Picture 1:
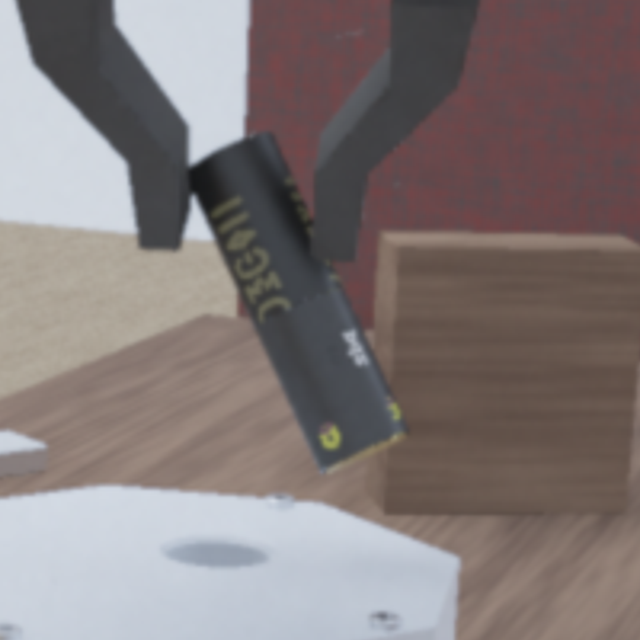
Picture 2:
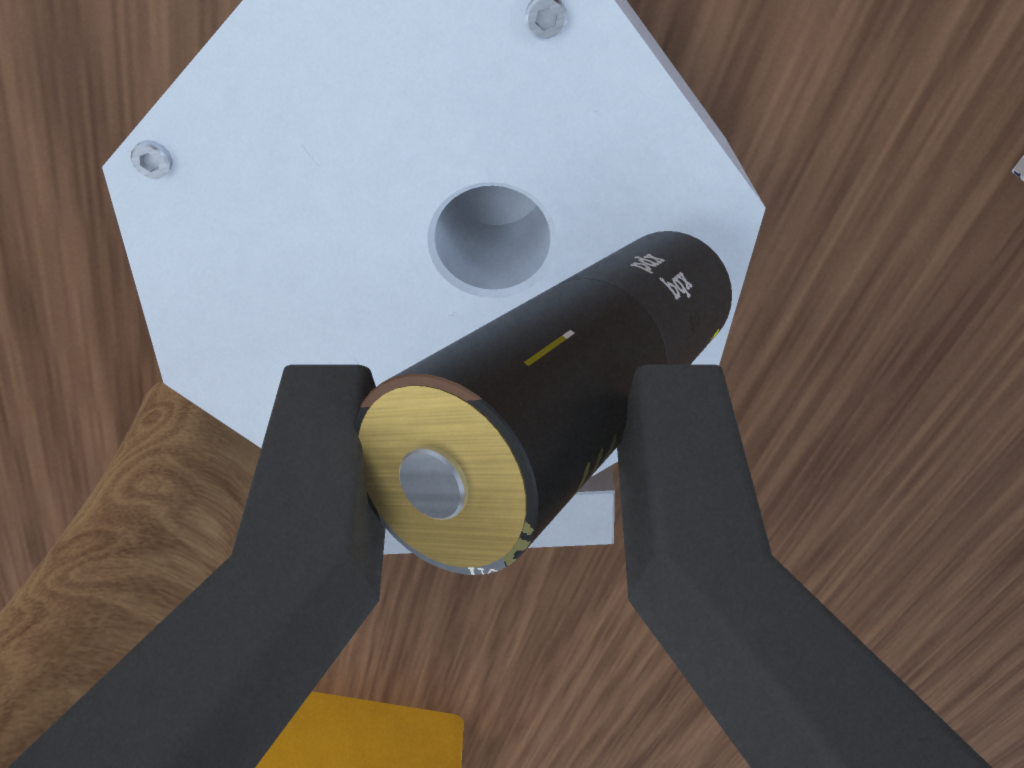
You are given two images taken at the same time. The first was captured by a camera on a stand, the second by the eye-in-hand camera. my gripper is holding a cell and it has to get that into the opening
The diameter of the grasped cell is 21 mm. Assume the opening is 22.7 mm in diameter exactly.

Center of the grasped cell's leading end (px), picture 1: (366, 453)
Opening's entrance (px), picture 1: (217, 551)
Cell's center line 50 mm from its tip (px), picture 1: (267, 239)
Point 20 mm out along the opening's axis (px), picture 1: (221, 460)
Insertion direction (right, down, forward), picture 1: [-0.05, 0.95, 0.30]
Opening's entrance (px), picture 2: (492, 243)
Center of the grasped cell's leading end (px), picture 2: (669, 292)
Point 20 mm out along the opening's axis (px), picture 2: (489, 299)
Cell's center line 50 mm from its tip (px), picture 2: (534, 401)
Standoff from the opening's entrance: 22.7 mm
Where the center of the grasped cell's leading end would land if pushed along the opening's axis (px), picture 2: (650, 229)
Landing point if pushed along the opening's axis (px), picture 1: (360, 556)
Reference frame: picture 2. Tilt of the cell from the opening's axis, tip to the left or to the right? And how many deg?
Right, 26 deg
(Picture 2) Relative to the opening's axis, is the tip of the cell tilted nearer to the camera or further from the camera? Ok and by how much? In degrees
Further, 20 deg
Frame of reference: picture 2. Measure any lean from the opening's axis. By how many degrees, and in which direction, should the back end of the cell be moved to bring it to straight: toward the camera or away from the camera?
20°, away from the camera
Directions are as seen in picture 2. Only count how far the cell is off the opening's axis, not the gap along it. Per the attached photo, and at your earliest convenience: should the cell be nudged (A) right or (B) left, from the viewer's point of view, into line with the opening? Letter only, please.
B
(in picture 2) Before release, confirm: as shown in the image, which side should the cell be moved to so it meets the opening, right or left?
Left
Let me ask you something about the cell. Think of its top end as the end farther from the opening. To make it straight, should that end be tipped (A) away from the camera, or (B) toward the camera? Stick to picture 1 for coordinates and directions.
B
